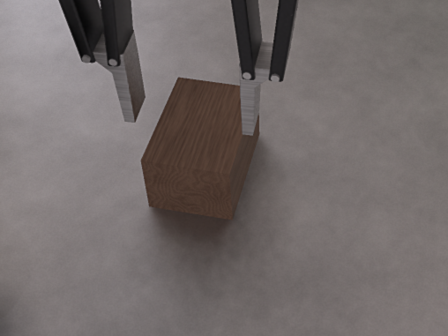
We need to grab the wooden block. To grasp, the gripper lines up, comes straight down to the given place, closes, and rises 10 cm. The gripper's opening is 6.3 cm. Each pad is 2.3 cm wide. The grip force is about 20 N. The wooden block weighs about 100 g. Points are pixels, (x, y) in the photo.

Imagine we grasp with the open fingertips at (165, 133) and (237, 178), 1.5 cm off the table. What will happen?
A finger hits the wooden block on the way in.
